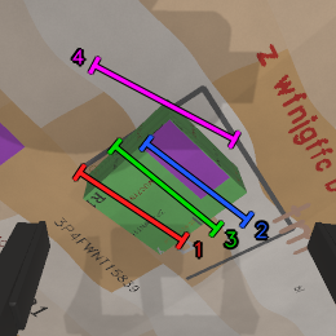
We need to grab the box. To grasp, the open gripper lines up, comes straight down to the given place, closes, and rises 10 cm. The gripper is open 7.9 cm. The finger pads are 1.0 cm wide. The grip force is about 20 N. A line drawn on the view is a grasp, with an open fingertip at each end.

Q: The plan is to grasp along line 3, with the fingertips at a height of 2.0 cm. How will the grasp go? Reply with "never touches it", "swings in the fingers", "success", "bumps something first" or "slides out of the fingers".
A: success
